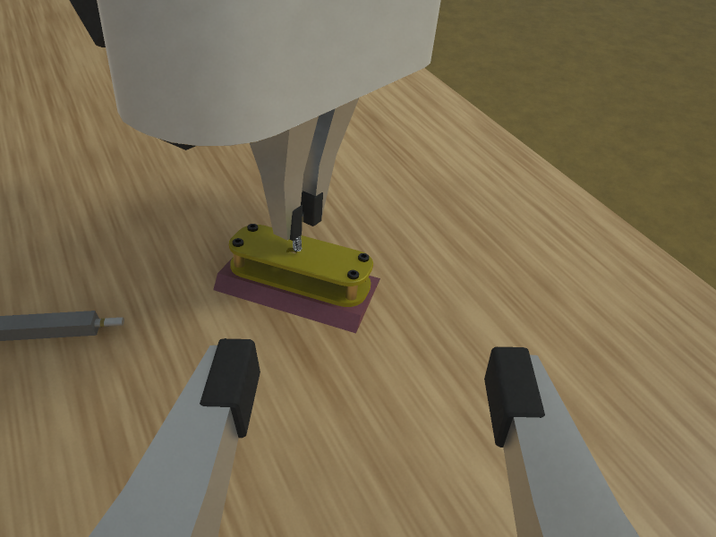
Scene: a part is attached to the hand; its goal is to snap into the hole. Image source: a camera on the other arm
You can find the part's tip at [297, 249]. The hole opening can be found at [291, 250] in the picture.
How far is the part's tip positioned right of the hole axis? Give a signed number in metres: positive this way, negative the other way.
0.0025
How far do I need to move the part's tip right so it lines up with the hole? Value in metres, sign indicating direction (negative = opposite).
-0.0025
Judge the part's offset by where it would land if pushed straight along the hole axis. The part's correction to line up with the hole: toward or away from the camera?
Away
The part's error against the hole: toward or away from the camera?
Toward
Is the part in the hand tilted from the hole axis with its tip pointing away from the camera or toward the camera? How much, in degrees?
Hard to tell from this view: somewhere between 14 degrees toward and 18 degrees away. I'd look again from closer, or from another side.
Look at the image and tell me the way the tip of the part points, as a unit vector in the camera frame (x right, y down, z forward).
[-0.02, 0.74, 0.67]
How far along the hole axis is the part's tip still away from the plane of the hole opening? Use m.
0.0025 m
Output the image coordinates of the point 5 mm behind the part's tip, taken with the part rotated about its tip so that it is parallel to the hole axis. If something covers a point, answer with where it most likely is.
[297, 239]
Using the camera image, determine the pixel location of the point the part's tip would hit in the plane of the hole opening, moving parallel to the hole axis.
[297, 253]
